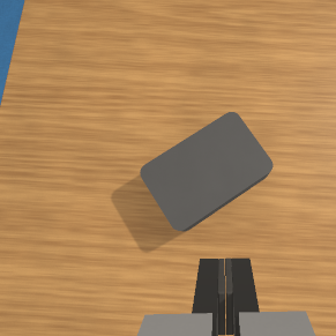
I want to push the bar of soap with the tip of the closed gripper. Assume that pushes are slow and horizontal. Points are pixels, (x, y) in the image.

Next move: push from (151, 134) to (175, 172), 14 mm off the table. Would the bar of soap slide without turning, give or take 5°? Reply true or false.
false
